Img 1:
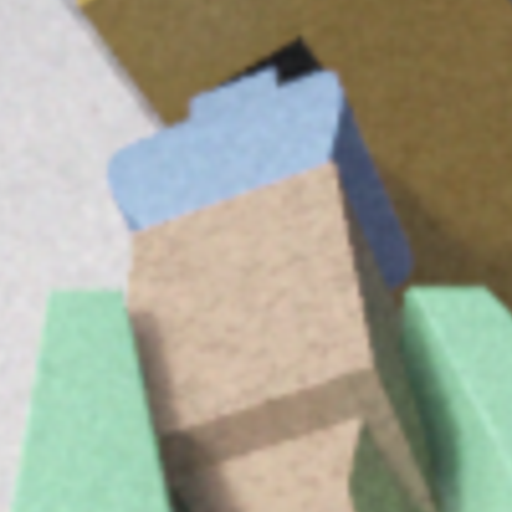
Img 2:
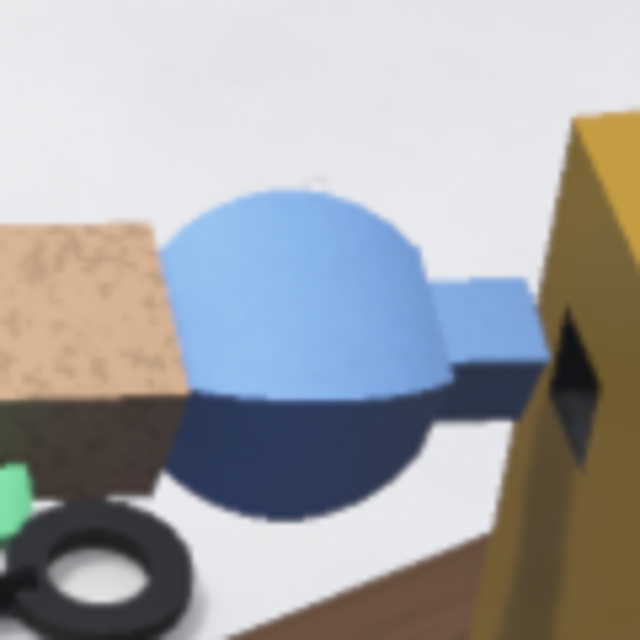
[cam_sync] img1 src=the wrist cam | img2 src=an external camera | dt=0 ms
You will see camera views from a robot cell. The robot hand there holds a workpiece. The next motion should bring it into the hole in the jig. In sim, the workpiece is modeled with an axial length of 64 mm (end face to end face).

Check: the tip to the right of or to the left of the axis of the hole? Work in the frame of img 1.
Left

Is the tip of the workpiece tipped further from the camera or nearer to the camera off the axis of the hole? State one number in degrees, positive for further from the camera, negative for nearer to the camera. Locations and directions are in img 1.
5

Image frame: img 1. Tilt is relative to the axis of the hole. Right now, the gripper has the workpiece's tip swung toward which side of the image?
Right

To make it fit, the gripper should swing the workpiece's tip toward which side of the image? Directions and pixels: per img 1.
Left

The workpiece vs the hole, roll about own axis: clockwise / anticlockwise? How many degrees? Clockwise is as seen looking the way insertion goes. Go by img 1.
Clockwise, 11°

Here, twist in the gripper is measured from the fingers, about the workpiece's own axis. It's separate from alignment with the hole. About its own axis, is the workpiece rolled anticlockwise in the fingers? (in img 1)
Yes
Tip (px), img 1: x=248, y=120
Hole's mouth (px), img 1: x=284, y=101
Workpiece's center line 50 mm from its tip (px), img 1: x=283, y=467
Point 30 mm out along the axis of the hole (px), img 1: x=338, y=298
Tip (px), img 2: x=525, y=349
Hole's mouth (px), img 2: x=574, y=389
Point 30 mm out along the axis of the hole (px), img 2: x=143, y=436
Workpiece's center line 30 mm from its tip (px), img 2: x=97, y=361
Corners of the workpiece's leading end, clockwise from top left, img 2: x=528, y=277, x=550, y=358, x=522, y=421, x=500, y=340
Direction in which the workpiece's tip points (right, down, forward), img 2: [0.99, -0.05, 0.15]
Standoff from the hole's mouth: 2.9 mm
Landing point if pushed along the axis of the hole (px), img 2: x=565, y=345
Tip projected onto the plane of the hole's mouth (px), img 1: x=245, y=105
